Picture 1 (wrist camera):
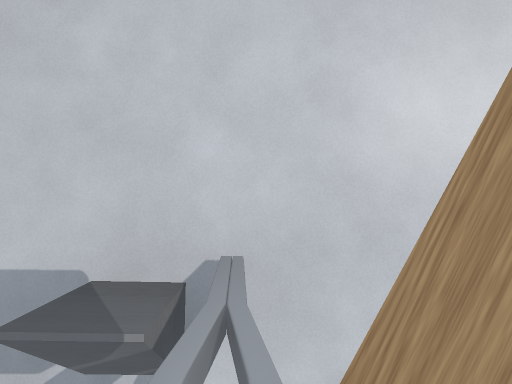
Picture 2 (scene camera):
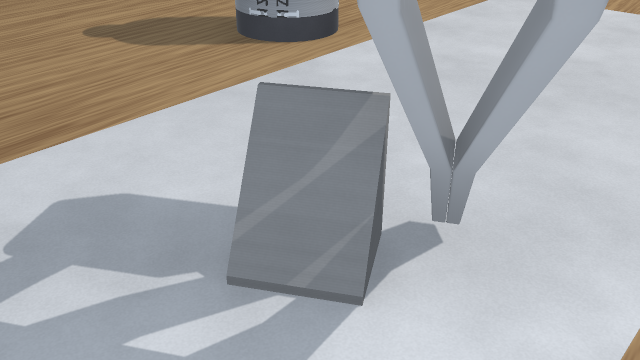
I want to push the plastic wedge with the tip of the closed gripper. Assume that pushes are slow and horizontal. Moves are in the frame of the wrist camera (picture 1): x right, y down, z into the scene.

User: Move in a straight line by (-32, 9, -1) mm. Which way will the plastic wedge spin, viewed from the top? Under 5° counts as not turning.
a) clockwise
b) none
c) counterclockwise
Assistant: c

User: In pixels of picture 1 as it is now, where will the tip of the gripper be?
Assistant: (145, 293)

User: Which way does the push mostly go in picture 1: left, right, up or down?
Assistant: left

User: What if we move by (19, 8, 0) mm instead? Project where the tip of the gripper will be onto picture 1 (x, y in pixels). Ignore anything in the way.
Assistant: (283, 291)

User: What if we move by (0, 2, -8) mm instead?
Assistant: (230, 280)
